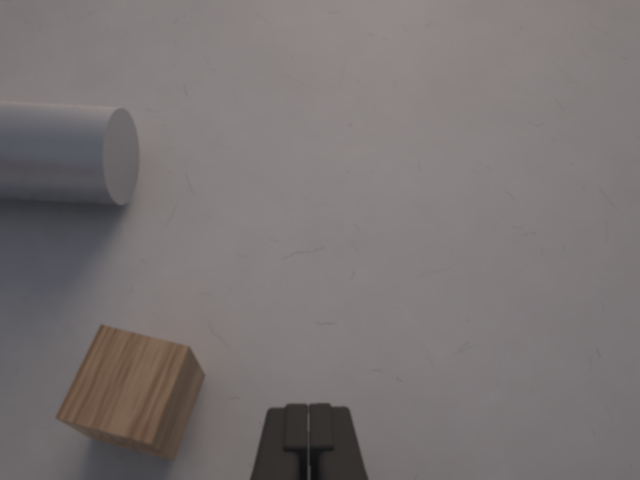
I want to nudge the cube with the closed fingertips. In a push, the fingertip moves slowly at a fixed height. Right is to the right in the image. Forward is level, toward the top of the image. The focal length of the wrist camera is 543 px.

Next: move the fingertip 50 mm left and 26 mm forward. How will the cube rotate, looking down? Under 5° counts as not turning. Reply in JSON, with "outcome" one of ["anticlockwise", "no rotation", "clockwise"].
{"outcome": "anticlockwise"}
